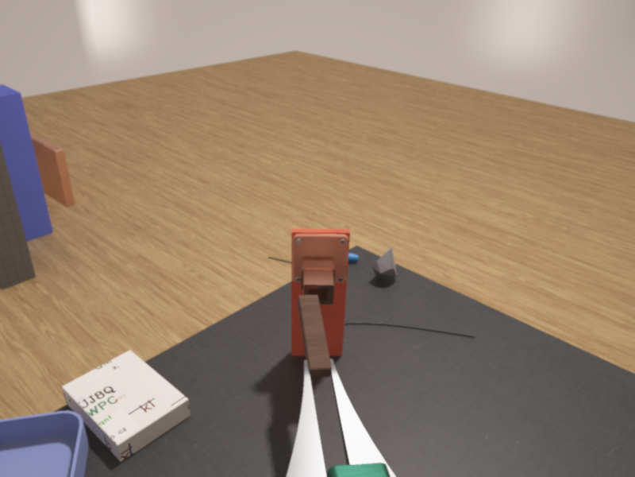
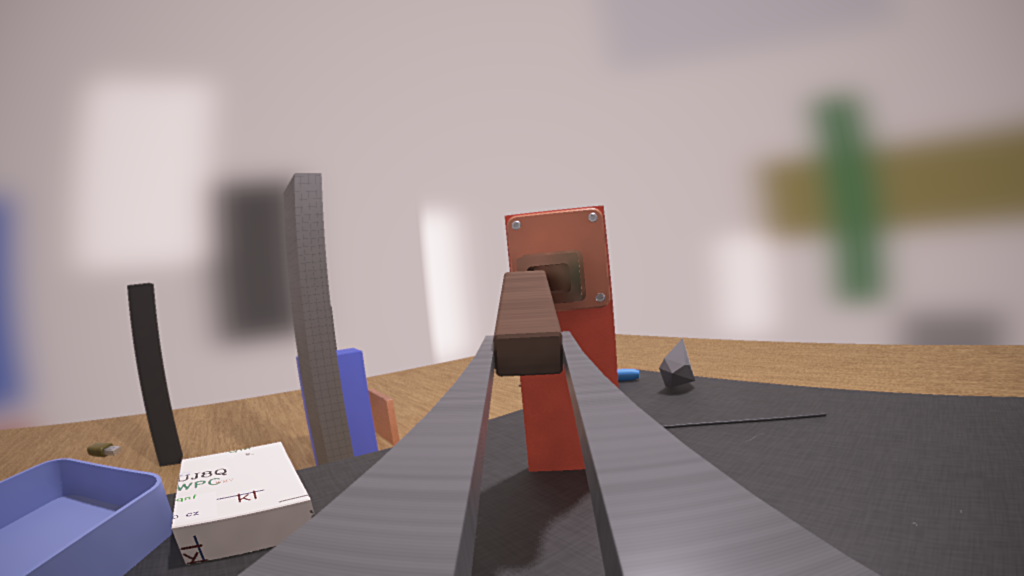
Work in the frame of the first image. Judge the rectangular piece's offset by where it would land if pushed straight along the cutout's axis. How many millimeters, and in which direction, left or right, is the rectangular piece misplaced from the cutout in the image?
9.7 mm, left

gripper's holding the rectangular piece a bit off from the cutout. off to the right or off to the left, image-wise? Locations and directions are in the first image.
to the left

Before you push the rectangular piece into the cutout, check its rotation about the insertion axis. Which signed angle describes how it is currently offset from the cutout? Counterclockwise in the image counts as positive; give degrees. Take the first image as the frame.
-3°

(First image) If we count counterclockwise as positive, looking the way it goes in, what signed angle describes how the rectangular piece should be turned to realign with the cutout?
3°

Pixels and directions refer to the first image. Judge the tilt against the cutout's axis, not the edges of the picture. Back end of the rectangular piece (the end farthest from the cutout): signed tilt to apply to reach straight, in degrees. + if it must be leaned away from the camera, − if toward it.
-12°

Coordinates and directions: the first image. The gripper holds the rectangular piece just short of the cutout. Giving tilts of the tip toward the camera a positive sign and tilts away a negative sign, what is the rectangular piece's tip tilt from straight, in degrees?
+12°

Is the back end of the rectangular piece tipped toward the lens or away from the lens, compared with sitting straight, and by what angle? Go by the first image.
Away from the lens, 12°

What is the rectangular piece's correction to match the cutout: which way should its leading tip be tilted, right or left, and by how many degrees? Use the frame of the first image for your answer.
Right, 6 degrees
